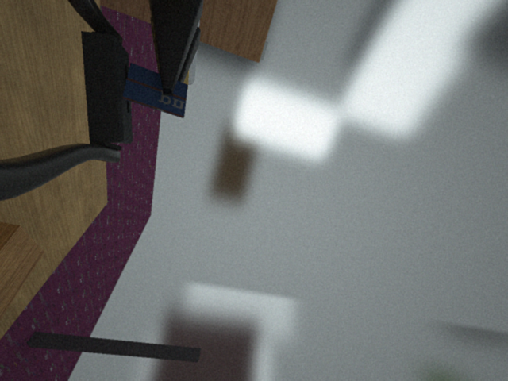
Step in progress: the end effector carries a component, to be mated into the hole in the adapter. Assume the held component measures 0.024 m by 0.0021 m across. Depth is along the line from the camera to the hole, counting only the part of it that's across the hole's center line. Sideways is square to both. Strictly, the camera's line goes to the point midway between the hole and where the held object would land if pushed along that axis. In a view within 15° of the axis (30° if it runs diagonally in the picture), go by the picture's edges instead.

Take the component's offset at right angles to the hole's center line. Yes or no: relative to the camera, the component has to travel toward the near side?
No

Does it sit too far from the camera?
No.

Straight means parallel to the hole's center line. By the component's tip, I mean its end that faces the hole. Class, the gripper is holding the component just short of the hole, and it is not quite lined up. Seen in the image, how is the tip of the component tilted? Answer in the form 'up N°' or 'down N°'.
up 16°

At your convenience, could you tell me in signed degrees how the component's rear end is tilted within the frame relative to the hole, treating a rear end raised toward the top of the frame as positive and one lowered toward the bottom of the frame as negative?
-16°

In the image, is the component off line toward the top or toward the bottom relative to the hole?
Toward the top

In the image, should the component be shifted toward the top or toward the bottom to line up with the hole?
Toward the bottom

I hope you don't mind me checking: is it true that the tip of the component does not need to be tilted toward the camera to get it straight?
Yes

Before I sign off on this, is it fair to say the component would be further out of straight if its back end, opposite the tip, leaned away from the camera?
Yes
